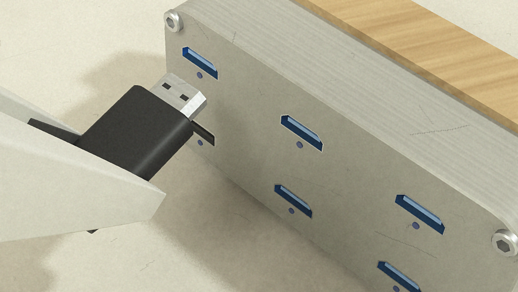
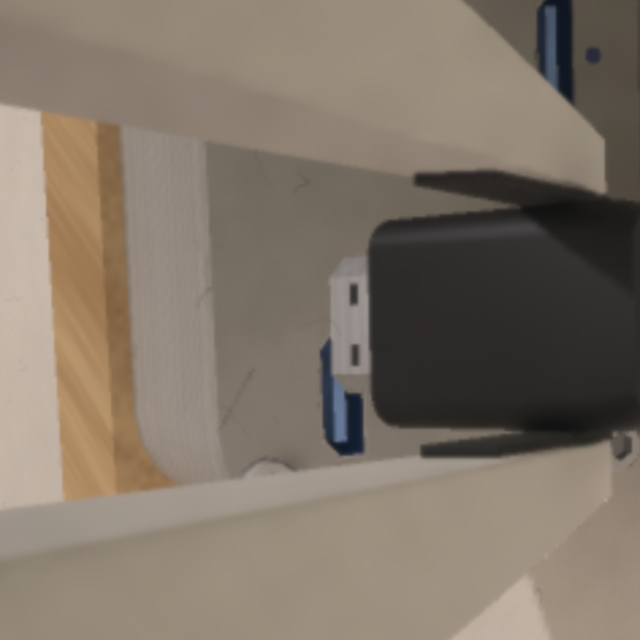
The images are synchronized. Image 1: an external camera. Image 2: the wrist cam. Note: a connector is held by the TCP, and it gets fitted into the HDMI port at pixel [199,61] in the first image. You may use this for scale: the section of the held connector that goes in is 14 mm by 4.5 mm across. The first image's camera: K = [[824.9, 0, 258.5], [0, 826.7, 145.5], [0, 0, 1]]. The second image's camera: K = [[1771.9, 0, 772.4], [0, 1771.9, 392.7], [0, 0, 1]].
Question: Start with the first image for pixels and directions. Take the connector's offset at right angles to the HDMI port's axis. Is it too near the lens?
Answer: Yes
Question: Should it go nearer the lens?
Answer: No
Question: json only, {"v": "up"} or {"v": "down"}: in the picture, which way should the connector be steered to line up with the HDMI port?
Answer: {"v": "up"}
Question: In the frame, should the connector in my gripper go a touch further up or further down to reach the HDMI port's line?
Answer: up
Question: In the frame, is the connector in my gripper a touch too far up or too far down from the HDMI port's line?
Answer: down
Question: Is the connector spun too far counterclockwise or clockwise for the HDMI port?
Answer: Clockwise
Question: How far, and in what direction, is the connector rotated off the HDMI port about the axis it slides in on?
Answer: 4 degrees clockwise
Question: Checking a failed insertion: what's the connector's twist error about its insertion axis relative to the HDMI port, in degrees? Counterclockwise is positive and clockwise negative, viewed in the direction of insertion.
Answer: -4°
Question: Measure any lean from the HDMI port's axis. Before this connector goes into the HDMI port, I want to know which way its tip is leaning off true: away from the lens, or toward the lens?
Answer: Toward the lens
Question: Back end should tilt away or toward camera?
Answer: toward
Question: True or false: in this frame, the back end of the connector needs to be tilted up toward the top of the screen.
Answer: True
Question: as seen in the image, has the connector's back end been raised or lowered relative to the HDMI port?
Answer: it's been lowered.
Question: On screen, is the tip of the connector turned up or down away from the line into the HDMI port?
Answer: up
